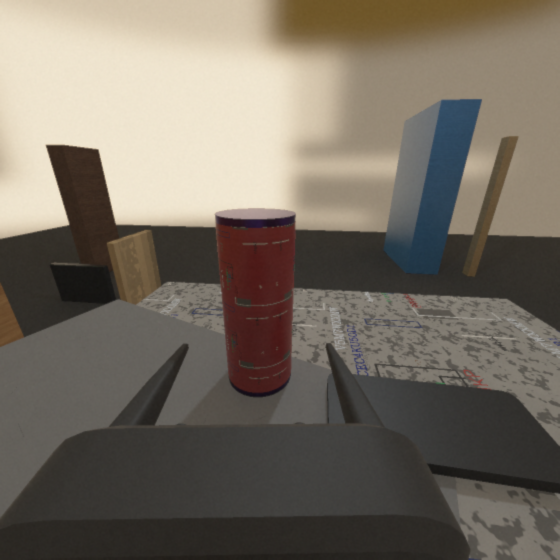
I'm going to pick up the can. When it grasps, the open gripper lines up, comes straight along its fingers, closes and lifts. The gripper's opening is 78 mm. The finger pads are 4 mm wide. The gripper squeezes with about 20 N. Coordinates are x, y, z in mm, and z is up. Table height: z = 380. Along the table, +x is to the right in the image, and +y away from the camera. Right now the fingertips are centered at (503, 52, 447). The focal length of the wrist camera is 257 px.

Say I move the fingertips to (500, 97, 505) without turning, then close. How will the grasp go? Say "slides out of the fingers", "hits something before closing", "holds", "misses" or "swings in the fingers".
holds
